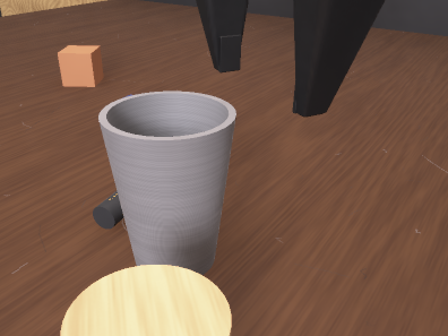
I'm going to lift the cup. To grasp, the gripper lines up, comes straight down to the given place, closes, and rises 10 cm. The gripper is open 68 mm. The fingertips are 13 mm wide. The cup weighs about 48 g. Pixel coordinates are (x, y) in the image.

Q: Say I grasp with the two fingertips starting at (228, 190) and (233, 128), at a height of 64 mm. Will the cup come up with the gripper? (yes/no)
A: no
